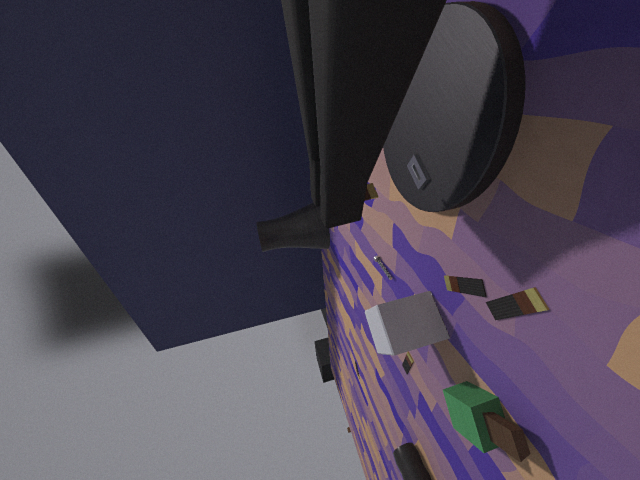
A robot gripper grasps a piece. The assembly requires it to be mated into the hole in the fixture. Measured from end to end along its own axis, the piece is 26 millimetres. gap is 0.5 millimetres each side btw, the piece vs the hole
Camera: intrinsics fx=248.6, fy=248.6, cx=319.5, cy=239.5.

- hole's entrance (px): (416, 172)
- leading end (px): (375, 190)
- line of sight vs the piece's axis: 64.3°
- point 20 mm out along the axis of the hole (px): (380, 178)
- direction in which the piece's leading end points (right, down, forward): [0.95, -0.25, 0.19]
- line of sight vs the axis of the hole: 56.6°
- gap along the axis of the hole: 25 mm
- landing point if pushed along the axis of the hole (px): (419, 182)

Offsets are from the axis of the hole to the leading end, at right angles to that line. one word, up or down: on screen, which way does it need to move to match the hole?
up

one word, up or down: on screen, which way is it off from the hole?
down

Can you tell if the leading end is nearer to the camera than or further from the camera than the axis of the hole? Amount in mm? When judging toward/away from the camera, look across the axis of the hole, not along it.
nearer, 2 mm

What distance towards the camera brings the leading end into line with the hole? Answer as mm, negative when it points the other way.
-2

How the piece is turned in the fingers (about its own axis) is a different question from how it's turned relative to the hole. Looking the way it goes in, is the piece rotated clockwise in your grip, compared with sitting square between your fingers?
Yes

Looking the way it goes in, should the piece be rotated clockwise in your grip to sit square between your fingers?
No
